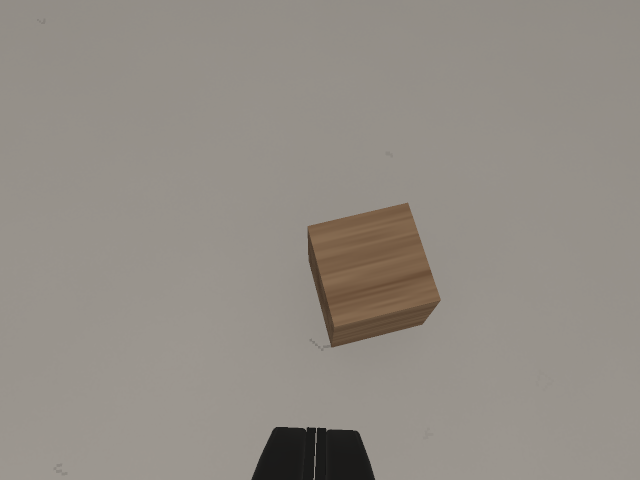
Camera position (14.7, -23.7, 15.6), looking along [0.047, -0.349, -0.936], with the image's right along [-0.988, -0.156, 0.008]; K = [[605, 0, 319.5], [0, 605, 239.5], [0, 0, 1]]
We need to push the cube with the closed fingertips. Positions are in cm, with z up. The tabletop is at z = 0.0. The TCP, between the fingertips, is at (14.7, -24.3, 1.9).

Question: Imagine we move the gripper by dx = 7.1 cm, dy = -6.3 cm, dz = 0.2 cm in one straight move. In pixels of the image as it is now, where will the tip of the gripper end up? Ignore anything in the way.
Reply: (80, 134)

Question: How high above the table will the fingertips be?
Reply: 2.1 cm

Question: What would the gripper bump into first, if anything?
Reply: Nothing

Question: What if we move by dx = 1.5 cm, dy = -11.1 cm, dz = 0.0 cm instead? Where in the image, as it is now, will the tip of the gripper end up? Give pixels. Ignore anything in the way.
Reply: (327, 18)
